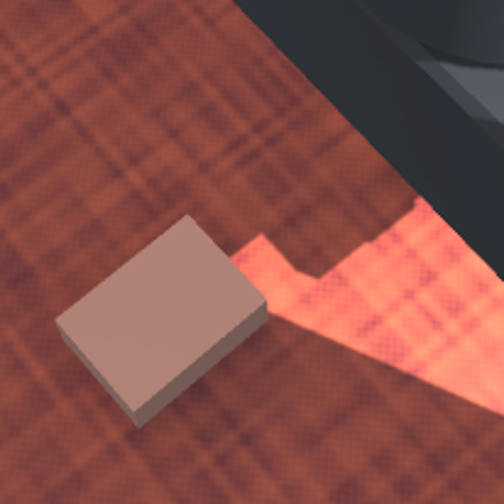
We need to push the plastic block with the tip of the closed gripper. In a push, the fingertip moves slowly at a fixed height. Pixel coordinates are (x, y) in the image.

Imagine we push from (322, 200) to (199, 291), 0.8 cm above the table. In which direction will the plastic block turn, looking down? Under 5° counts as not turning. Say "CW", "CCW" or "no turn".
no turn
